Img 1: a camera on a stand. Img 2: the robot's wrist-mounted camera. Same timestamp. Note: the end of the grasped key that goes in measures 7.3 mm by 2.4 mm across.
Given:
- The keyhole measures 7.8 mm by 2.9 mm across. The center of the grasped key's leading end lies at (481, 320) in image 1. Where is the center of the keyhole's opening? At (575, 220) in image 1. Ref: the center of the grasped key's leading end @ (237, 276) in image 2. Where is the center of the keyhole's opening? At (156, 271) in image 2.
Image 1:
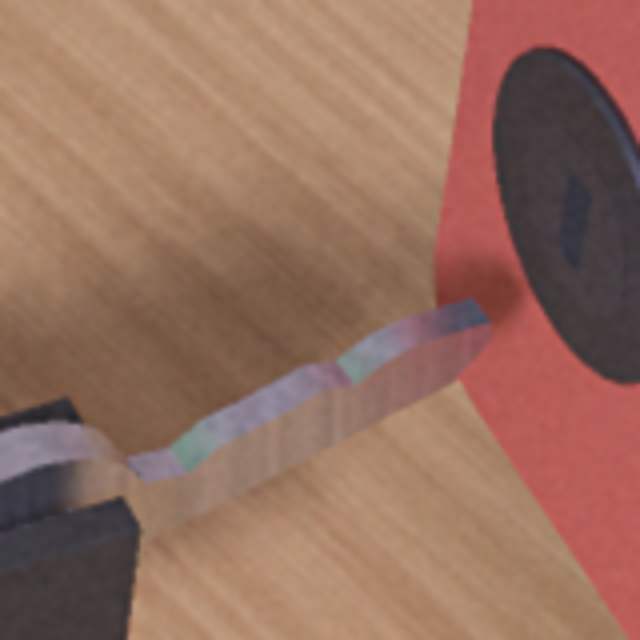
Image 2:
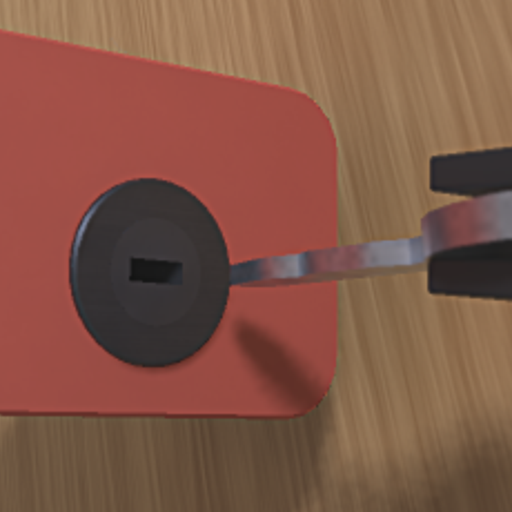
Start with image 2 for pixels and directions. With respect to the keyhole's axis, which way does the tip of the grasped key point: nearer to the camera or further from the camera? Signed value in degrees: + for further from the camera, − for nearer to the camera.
-5
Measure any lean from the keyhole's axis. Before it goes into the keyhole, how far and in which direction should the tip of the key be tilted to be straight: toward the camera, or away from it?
5° away from the camera
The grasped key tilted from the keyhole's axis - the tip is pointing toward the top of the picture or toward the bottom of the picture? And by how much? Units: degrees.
5 degrees down
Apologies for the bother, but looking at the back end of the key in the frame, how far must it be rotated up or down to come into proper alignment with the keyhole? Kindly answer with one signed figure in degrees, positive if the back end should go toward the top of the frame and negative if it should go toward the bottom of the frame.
-5°
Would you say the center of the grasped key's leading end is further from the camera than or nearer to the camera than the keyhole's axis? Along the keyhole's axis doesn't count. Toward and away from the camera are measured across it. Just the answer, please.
further
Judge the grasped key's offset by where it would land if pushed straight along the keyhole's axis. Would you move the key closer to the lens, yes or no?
Yes
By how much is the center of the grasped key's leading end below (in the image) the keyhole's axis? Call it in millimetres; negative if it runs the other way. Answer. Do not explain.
0.7
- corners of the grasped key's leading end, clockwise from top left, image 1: (471, 298), (491, 322), (490, 342), (470, 318)
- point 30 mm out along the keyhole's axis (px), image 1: (174, 362)
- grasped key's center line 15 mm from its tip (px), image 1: (294, 416)
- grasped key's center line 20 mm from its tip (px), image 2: (382, 258)
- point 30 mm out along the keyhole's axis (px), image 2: (345, 268)
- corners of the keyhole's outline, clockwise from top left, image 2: (130, 257), (182, 262), (181, 285), (129, 281)
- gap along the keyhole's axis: 6.2 mm
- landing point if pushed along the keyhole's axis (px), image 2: (204, 276)
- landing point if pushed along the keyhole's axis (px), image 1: (561, 291)
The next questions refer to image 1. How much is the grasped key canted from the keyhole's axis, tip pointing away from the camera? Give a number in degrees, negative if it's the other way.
-1
